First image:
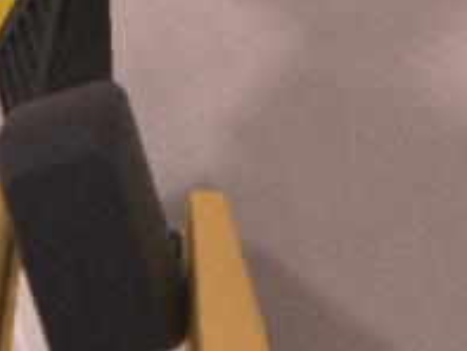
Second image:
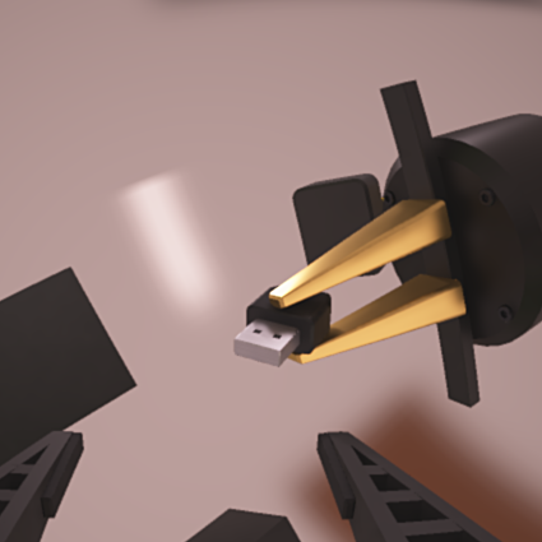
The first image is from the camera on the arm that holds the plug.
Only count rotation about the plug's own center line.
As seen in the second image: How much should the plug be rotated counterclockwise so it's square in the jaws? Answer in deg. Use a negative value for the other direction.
20
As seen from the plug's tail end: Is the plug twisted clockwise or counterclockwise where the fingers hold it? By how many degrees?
counterclockwise, 20 deg
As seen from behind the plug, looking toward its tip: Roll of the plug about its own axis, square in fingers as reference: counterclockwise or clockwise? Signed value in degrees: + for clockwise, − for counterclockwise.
-20
